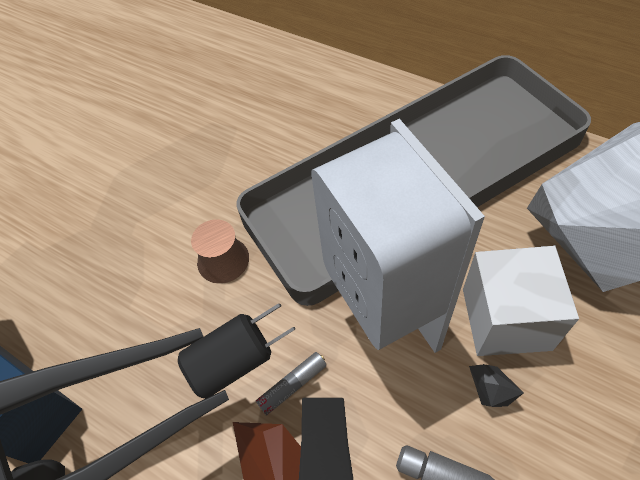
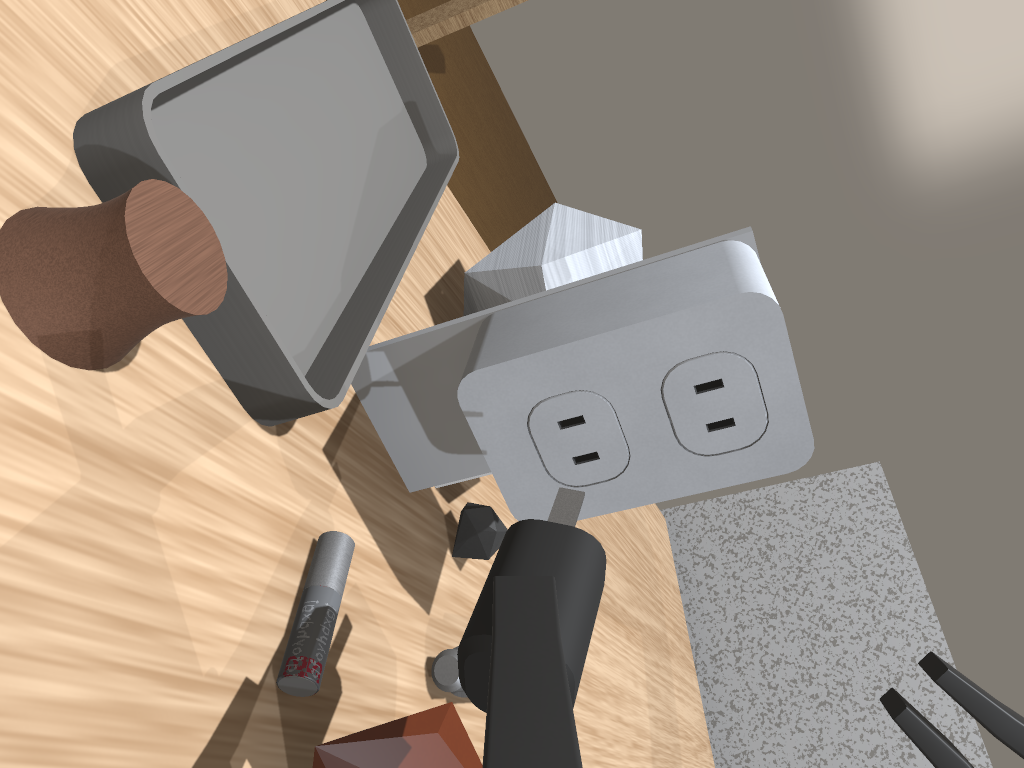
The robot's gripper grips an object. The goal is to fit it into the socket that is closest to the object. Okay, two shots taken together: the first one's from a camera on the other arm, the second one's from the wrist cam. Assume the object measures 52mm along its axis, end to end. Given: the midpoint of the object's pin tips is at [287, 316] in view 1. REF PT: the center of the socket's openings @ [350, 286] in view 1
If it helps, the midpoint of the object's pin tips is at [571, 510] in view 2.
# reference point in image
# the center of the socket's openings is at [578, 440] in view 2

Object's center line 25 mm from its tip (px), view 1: [241, 345]
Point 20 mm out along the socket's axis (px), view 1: [312, 305]
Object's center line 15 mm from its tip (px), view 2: [557, 553]
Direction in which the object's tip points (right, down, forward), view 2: [0.28, -0.54, 0.79]
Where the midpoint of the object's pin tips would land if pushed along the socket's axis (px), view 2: [577, 437]
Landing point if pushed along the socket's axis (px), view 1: [348, 284]

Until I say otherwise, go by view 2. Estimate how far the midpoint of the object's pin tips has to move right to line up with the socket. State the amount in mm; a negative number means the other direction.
0

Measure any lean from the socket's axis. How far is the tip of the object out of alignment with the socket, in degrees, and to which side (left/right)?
9.5 degrees, right

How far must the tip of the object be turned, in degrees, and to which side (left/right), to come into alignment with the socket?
9.5 degrees, left

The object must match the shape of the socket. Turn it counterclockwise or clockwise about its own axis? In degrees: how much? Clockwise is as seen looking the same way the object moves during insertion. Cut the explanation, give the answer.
21.9° counterclockwise

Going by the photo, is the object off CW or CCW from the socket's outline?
It's off 21.9° CW.

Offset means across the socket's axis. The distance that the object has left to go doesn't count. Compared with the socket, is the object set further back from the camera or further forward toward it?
Further forward

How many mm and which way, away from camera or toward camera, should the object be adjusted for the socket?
1 mm away from the camera.

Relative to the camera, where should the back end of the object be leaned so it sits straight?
Toward the camera

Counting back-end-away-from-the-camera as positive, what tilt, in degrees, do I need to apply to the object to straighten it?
-4.7 degrees
